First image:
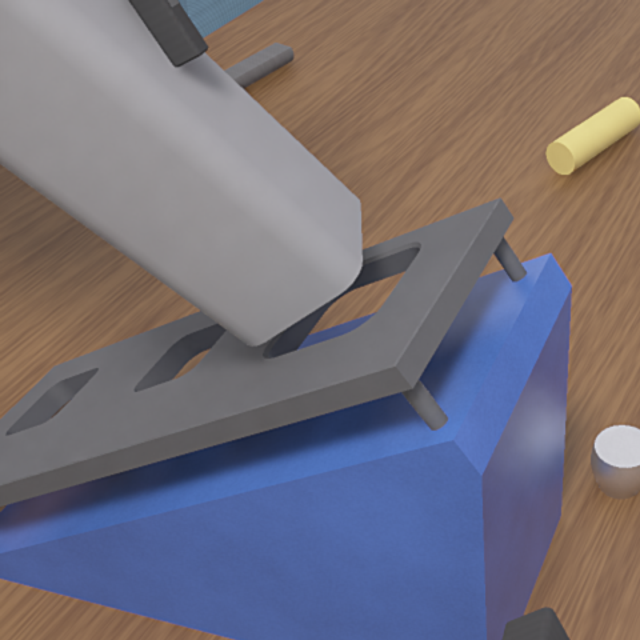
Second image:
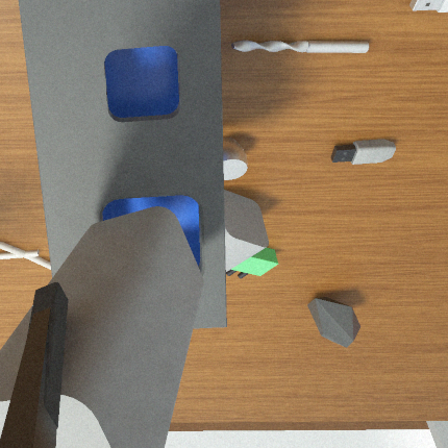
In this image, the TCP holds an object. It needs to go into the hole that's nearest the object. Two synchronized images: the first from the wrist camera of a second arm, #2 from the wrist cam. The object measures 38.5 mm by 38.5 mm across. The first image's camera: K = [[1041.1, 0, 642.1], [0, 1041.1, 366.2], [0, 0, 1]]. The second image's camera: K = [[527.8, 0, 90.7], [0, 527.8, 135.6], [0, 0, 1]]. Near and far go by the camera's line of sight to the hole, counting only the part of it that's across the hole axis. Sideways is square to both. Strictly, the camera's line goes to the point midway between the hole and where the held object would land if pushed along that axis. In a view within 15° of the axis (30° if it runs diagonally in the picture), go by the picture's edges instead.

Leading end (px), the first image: x=303, y=269
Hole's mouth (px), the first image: x=342, y=298
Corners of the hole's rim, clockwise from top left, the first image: x=323, y=276, x=426, y=238, x=366, y=325, x=255, y=361
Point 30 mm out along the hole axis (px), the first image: x=272, y=208
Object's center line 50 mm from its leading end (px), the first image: x=145, y=137
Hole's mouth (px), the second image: x=152, y=243
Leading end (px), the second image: x=143, y=259
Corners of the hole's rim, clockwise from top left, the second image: x=100, y=201, x=200, y=195, x=203, y=283, x=108, y=288
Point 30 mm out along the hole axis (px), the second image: x=157, y=283
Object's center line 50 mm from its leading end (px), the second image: x=103, y=344
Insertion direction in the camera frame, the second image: [0.05, -0.28, 0.96]
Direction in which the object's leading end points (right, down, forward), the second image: [0.32, -0.30, 0.90]
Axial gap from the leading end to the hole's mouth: 0.0134 m
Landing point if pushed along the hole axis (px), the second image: x=141, y=243
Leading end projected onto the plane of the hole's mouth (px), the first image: x=334, y=308
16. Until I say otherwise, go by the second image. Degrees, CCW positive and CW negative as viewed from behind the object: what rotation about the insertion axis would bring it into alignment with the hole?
-20°
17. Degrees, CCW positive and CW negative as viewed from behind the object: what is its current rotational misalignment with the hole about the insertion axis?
20°
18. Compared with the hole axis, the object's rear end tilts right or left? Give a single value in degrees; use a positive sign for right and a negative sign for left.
-16
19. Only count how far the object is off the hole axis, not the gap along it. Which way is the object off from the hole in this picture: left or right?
left
